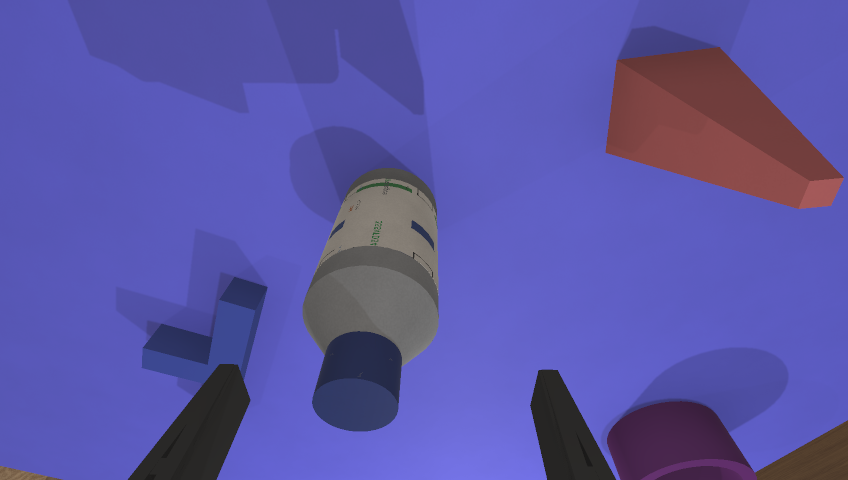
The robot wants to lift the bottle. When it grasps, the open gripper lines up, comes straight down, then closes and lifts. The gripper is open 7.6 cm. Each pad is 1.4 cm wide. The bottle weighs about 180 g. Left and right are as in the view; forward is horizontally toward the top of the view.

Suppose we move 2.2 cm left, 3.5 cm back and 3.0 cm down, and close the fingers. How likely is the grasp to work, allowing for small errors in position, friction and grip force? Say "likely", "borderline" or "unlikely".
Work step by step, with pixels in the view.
Open fingertips: (238, 375) and (442, 379)
Their height above the table: 11.5 cm
Way in: clear.
The fingers overlap it by 1.7 cm from their tips.
Width at the pads: 2.8 cm
Once gripped, the pads press on it head-on.
Weight: about 180 g
Center of mass: (380, 266), 0.8 cm horizontally from the middle of where it's gripped
The pads can hold that.
Answer: likely

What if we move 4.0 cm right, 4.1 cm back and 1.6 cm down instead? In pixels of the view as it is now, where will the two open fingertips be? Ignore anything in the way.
(404, 422) and (622, 426)

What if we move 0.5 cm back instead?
(249, 394) and (531, 399)

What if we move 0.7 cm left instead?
(217, 383) and (507, 388)

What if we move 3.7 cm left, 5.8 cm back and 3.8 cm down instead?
(225, 394) and (405, 397)
